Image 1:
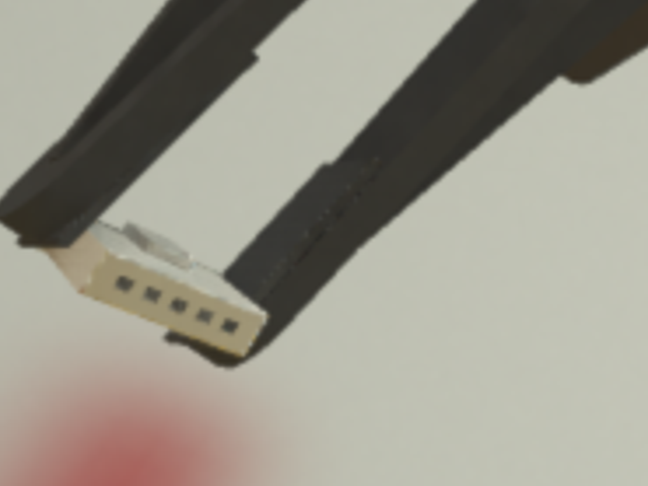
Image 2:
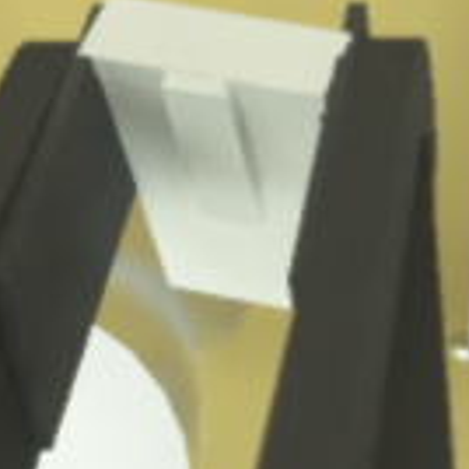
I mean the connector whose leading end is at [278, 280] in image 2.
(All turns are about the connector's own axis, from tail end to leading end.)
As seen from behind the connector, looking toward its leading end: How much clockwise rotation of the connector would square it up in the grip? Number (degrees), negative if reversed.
-13.4
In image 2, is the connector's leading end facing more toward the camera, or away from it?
away
